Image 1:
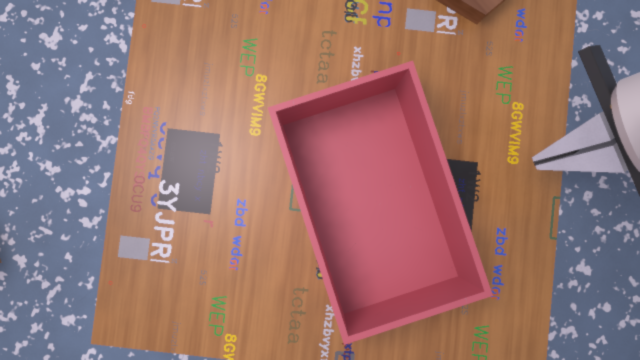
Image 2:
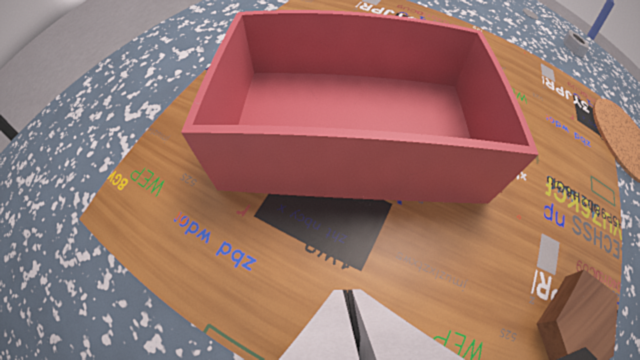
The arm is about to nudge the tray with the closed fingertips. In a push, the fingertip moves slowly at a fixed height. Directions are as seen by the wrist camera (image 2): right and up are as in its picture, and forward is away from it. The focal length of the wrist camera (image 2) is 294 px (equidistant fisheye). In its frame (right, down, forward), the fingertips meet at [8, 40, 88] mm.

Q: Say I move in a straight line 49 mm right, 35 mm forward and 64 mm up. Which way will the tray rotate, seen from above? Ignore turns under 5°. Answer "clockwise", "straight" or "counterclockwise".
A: counterclockwise
